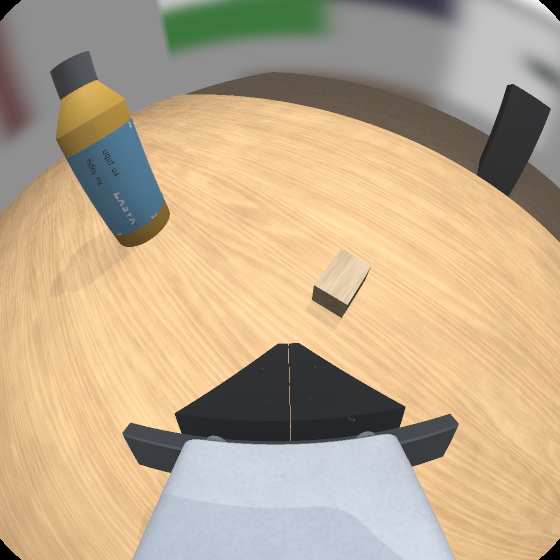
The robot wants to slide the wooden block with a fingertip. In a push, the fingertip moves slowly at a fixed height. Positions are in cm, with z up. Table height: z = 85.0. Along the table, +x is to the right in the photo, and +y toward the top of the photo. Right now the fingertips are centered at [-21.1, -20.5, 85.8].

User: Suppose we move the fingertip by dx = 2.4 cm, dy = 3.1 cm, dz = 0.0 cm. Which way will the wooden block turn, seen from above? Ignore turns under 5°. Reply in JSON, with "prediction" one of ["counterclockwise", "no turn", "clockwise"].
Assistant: {"prediction": "no turn"}

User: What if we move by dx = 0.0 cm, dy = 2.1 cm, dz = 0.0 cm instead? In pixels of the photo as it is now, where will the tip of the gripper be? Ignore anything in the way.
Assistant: [288, 317]
